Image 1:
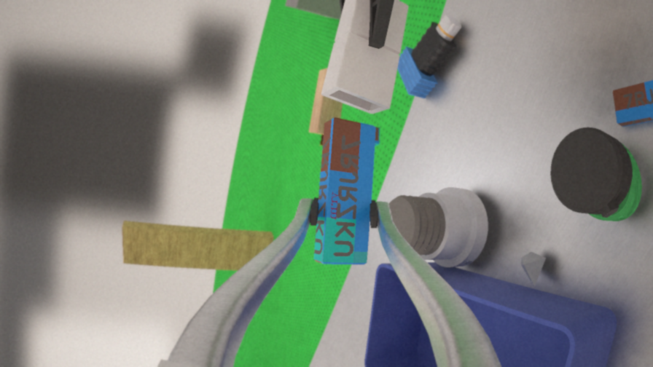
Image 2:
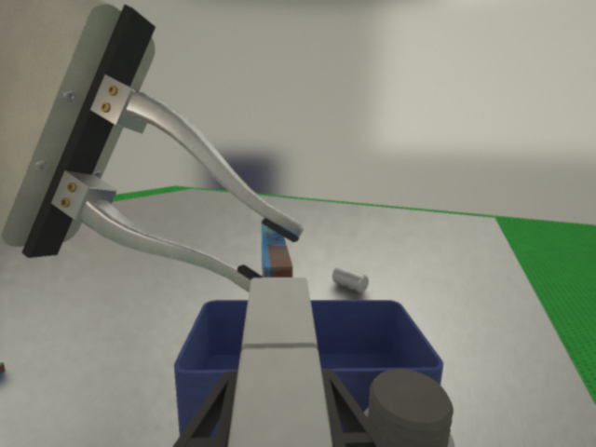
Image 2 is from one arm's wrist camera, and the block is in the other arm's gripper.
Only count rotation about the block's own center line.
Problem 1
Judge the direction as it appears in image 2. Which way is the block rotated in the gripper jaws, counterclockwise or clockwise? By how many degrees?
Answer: counterclockwise, 27°

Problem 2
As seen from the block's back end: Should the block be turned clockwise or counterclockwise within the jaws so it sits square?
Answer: counterclockwise

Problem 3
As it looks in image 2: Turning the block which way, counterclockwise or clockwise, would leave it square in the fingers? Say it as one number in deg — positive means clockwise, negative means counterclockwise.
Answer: 27

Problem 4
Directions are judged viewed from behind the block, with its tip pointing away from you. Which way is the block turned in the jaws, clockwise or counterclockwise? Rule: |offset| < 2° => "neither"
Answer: clockwise

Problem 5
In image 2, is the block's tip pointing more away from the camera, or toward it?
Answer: toward
